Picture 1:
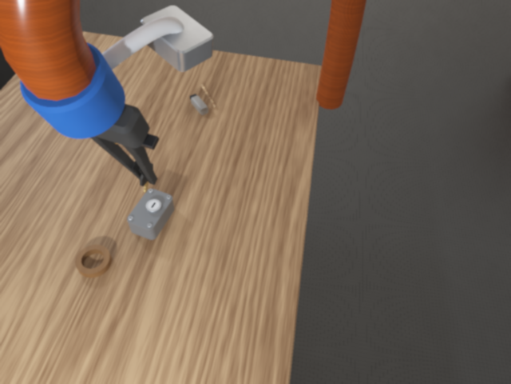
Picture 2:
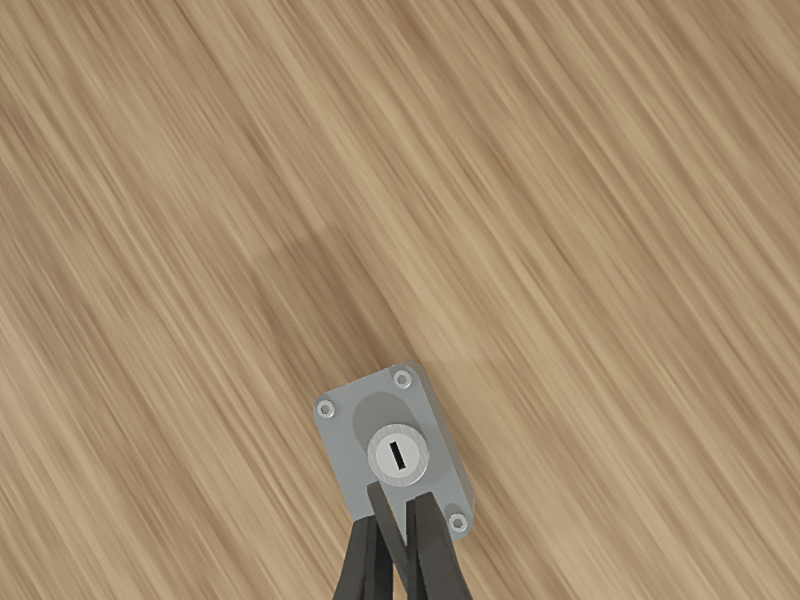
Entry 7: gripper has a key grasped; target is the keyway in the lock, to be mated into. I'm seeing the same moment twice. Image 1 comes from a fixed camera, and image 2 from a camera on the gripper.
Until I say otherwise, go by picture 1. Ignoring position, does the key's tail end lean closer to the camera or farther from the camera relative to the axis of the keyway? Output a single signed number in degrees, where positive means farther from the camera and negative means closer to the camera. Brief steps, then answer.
Leading end at (145, 191)
20 mm back along its center line: (146, 183)
If it were straight, that would be at (143, 181)
The difference has a component of 1.6 px closer to the camera
At about 0.61 px/mm, that's 1.6 / 0.61 = 2.6 mm
Its tail end leans asin(2.6 / 20) = 7° that way, so its leading end points farther from the camera
Answer: -7

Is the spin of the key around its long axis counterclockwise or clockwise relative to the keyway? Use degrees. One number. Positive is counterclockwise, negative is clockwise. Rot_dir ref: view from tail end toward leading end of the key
2

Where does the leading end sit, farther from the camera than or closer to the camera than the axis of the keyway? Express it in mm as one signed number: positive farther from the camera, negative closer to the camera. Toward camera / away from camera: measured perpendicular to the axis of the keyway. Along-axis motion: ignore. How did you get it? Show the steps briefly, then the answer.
Picture 1: leading end at (145, 191), keyway at (153, 205)
Picture 2: leading end at (388, 510), keyway at (397, 455)
Let g be the gap along the axis, d the offset away from picture 1's camera, and s the offset to the right in picture 1
s ≈ -5.6 mm
In picture 1 it looks 18.7 mm out along the axis: 0.62 g + 0.79 d + 0.01 s = 18.7
In picture 2 it looks 6.9 mm across the axis (right is positive): -0.99 d - 0.14 s = 6.9
Solving: g = 38.1 mm, d = -6.2 mm
Answer: -6.2

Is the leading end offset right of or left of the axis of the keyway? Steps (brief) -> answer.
Leading end at (145, 191), keyway at (153, 205)
Gap along the axis ≈ 38.4 mm
Pushed straight in, it lands at (150, 209)
Its miss has a component of 4.2 px left
Scale that way ≈ 0.76 px/mm
Offset = 4.2 / 0.76 = 5.5 mm
Answer: Left

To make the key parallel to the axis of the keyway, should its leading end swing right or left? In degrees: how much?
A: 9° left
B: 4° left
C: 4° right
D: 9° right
D

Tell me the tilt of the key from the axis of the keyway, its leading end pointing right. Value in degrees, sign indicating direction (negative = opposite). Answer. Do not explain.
-9
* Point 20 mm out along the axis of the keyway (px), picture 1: (151, 196)
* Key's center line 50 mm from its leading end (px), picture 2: (398, 555)
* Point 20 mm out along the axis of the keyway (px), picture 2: (388, 468)
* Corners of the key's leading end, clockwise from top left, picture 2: (384, 507), (390, 504), (393, 513), (387, 516)
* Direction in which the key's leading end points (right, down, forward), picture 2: [-0.06, 0.12, 0.99]
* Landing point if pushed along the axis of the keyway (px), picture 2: (406, 479)
